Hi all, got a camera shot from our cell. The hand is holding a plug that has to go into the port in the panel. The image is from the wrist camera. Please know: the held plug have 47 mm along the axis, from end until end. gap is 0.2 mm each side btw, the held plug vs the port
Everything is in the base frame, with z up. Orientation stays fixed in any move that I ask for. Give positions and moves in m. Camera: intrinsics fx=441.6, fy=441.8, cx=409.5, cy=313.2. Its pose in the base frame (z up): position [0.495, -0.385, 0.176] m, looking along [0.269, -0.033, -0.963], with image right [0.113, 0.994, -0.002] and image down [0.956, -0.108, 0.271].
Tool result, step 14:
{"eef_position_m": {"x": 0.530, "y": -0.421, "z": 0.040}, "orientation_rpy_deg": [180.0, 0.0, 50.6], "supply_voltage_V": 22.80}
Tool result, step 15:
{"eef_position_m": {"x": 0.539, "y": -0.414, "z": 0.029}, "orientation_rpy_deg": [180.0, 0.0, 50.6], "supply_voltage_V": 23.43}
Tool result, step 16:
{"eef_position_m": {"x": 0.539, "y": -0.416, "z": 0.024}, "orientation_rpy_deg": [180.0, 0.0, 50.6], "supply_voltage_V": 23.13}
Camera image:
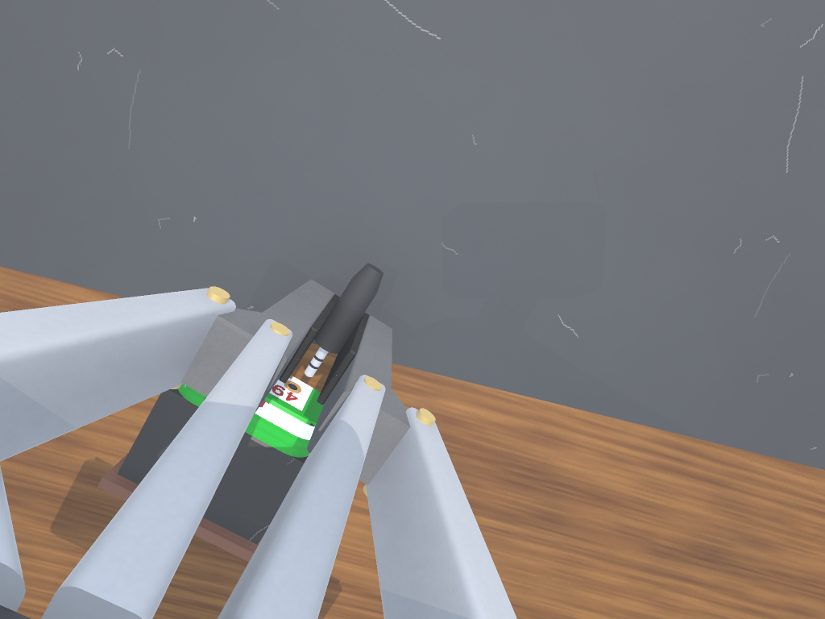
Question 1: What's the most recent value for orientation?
[180.0, 0.0, 50.6]
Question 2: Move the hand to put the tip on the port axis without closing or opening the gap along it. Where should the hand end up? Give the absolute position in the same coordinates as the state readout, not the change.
{"x": 0.537, "y": -0.418, "z": 0.023}
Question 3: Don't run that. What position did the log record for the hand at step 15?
{"x": 0.539, "y": -0.414, "z": 0.029}
